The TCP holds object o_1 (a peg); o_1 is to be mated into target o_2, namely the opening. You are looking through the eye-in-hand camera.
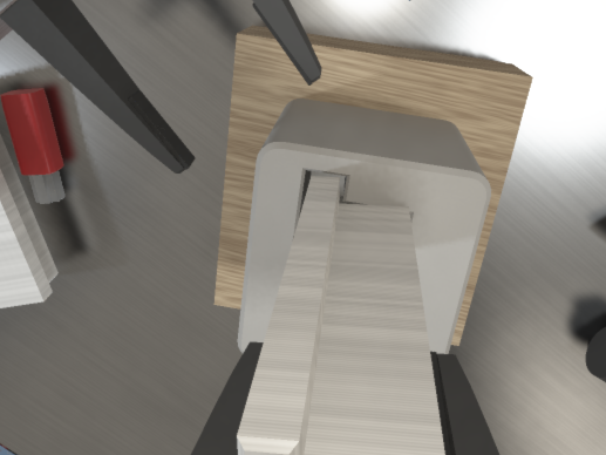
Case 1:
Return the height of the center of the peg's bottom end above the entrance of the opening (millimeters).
0.4
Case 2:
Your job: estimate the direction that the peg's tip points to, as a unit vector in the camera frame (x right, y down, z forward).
[0.11, -0.36, 0.93]
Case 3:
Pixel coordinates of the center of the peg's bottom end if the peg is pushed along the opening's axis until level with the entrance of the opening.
[358, 220]
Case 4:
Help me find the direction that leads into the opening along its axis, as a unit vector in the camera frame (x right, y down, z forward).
[0.09, -0.35, 0.93]
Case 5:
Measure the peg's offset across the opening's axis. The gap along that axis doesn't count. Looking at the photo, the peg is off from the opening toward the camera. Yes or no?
Yes
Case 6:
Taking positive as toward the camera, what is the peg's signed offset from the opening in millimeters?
+3.0 mm
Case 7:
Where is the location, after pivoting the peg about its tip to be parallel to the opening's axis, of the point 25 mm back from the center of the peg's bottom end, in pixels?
[357, 261]
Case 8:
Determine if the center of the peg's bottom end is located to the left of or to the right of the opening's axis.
Right
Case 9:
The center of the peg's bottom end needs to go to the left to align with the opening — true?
Yes
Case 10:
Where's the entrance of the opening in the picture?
[351, 229]
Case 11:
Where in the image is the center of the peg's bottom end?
[358, 221]
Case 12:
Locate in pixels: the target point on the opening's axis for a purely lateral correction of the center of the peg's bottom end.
[351, 230]
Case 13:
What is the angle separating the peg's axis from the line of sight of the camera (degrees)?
25.2
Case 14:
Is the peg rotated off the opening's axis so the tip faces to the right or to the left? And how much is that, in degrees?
0.7 degrees right
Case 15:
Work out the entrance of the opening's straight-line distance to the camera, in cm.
17.2 cm
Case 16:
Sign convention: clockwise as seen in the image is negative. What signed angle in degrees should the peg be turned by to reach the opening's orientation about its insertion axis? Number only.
-7.3
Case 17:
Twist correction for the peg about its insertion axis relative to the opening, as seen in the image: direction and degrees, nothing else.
clockwise 7.3°
